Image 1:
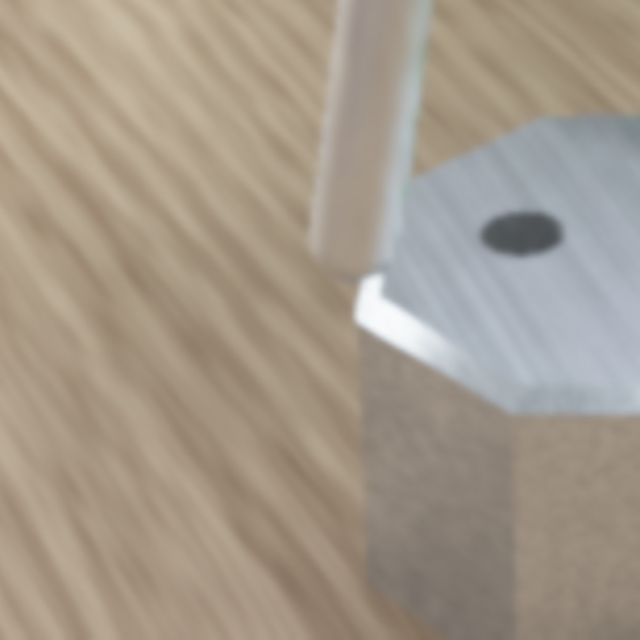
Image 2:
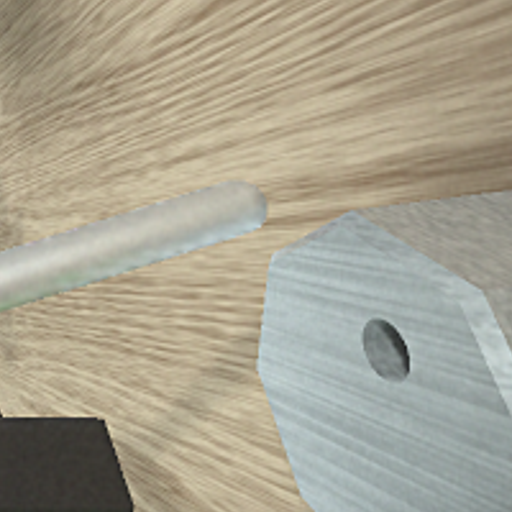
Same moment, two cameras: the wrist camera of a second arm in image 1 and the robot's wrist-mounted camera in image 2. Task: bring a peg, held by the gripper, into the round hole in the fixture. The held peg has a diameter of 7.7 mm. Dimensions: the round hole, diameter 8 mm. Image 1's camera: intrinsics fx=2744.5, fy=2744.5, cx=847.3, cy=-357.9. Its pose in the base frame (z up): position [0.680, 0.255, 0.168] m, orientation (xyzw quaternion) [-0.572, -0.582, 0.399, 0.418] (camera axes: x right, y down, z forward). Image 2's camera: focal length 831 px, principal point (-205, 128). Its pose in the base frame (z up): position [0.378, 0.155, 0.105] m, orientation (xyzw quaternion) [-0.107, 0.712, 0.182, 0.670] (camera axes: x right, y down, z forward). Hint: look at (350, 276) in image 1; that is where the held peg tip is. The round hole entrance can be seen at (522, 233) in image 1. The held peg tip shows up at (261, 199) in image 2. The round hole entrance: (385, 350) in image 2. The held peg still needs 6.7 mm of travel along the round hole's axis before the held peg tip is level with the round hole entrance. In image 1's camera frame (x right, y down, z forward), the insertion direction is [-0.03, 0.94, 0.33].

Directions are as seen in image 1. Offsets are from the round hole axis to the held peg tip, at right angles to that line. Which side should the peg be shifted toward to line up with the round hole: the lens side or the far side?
the far side
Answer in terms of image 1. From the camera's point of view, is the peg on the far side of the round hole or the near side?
The near side
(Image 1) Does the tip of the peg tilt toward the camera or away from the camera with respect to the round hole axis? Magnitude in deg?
Toward, 5°
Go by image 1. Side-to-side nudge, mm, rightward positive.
15.3 mm
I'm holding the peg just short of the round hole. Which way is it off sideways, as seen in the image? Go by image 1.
Left.
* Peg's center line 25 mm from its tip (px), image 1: (385, 4)
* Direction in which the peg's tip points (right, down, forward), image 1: [-0.16, 0.96, 0.22]
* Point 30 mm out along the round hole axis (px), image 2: (153, 380)
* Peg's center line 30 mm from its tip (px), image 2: (62, 262)
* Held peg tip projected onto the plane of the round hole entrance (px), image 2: (307, 193)
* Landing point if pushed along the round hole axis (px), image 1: (352, 343)
